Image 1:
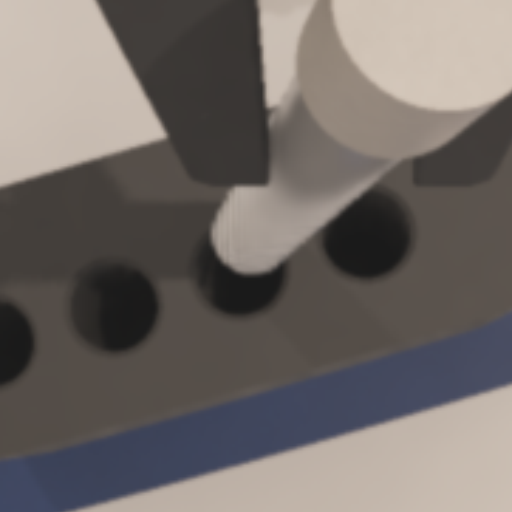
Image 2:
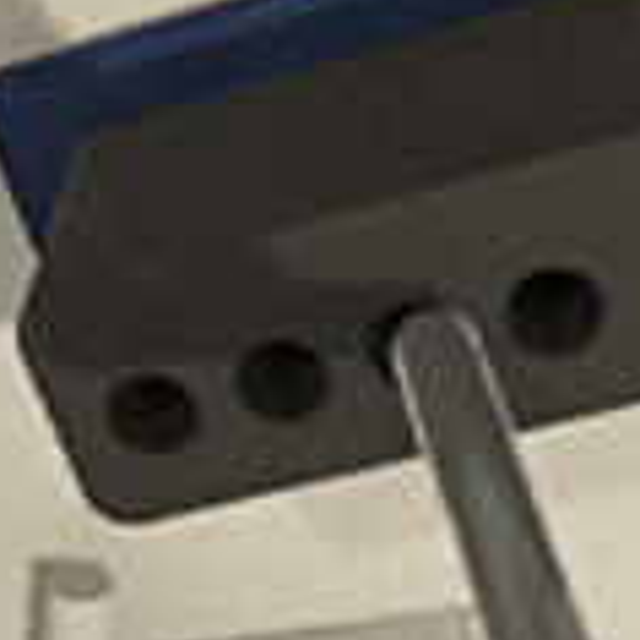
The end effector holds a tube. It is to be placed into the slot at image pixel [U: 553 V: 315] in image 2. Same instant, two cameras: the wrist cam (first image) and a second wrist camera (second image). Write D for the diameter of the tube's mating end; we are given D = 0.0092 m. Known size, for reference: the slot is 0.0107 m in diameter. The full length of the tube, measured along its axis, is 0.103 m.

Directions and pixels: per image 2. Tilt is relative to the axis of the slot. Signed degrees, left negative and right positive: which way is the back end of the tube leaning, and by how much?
+8°
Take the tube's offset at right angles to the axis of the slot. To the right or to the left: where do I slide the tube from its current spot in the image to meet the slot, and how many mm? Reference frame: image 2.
To the right, 13.2 mm
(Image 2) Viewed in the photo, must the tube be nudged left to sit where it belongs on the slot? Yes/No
No
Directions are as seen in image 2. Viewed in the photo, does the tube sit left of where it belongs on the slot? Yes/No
Yes
